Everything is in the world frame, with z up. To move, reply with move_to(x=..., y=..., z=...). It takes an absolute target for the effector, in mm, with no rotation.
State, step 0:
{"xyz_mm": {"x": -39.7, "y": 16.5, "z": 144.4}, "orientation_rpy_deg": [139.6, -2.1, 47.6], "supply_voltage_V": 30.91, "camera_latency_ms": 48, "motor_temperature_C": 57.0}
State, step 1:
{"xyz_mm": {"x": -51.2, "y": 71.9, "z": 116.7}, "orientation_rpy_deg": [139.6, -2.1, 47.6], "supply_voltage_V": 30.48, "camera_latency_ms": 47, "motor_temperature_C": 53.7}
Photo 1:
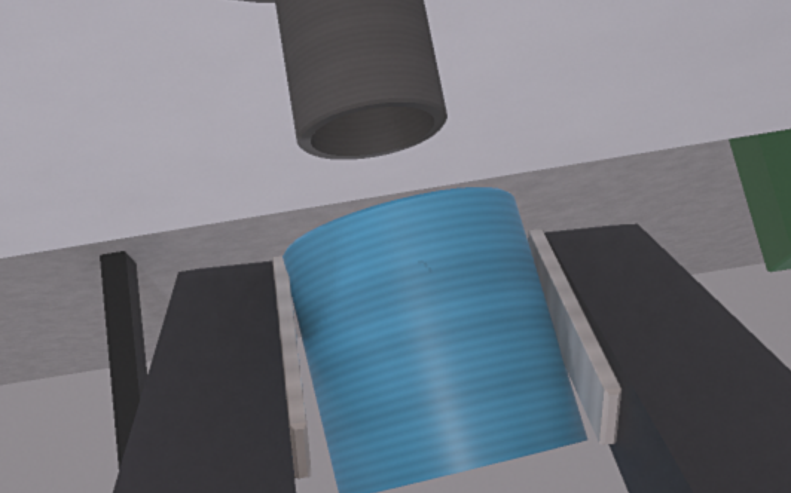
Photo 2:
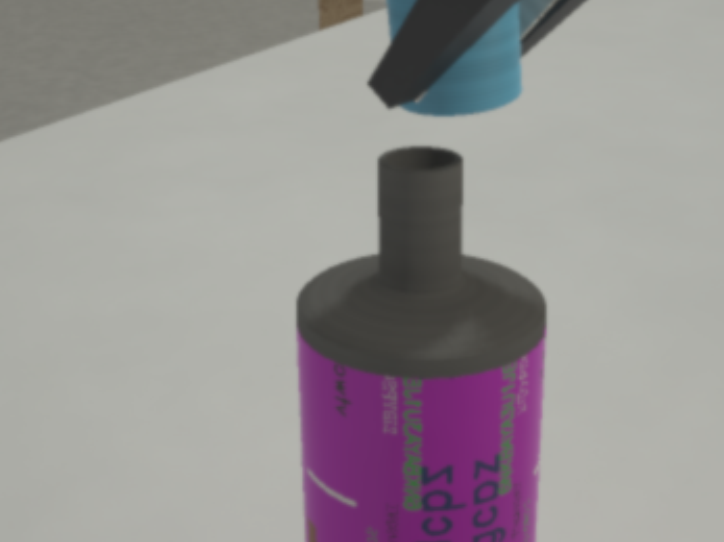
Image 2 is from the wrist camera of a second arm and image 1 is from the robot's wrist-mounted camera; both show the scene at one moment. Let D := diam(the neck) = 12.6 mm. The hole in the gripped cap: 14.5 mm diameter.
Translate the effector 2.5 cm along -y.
move_to(x=-51.2, y=46.9, z=116.7)

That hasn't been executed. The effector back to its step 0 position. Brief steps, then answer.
Now at {"x": -51.2, "y": 71.9, "z": 116.7}
Move by {"x": 11.5, "y": -55.4, "z": 27.7}
x: -51.2 + 11.5 = -39.7
y: 71.9 - 55.4 = 16.5
z: 116.7 + 27.7 = 144.4
Answer: move_to(x=-39.7, y=16.5, z=144.4)
